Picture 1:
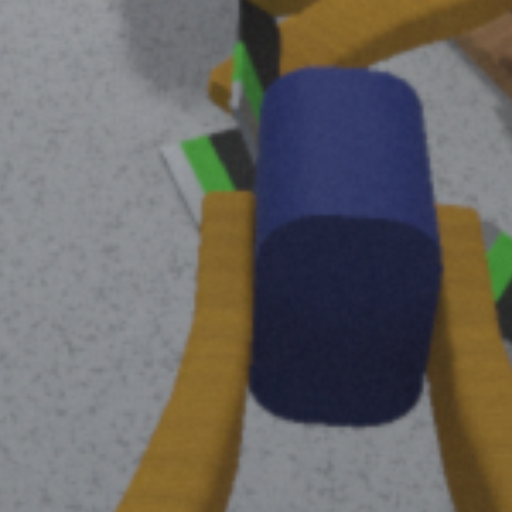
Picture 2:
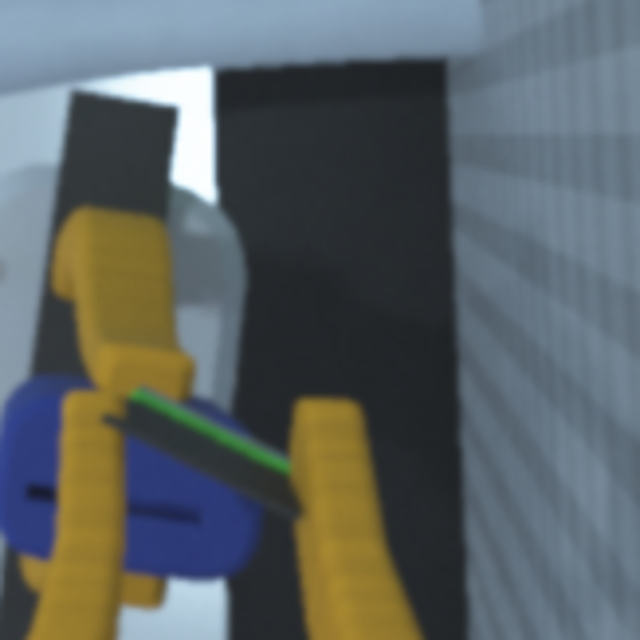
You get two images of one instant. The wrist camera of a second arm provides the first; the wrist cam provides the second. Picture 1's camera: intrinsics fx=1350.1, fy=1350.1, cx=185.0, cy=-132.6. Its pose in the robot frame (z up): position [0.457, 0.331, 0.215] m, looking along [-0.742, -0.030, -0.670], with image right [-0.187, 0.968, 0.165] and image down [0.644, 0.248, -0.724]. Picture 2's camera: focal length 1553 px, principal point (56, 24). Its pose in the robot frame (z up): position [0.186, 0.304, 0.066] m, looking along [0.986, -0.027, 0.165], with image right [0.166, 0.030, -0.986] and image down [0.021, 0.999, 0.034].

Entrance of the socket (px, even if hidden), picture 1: (350, 156)
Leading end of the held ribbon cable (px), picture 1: (254, 154)
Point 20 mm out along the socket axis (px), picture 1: (343, 48)
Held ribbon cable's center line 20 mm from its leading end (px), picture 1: (260, 32)
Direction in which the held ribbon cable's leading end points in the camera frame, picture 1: [-0.08, 0.68, -0.73]
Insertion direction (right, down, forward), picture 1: [-0.06, 0.51, -0.86]
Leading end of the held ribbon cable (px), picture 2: (223, 430)
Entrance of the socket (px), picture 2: (116, 504)
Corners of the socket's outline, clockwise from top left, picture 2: (29, 484), (206, 510), (204, 524), (27, 499)
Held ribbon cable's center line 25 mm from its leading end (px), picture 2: (202, 464)
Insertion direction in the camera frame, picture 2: [-0.03, 0.12, 0.99]
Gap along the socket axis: 9.5 mm
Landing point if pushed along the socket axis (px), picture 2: (211, 418)
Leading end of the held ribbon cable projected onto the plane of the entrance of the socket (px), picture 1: (253, 209)
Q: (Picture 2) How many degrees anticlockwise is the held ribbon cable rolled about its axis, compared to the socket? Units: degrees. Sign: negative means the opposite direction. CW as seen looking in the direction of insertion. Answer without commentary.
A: -17
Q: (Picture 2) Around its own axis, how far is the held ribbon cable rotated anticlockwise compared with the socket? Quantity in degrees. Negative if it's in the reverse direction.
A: -17
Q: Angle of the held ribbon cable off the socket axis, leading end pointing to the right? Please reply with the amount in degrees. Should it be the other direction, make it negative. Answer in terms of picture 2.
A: 12
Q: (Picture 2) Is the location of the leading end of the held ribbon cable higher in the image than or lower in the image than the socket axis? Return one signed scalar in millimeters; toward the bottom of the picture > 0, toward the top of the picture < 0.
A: -9.3
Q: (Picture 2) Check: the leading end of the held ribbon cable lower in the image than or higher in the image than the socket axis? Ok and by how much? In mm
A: Higher, 9.3 mm
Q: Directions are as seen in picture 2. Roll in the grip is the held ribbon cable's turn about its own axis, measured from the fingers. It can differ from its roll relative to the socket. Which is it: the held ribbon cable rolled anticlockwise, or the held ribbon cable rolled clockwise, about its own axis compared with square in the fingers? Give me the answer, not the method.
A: Clockwise
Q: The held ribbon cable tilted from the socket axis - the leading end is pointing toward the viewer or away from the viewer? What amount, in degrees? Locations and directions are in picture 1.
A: Away, 12 degrees
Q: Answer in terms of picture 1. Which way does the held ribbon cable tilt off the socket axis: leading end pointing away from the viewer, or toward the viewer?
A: Away
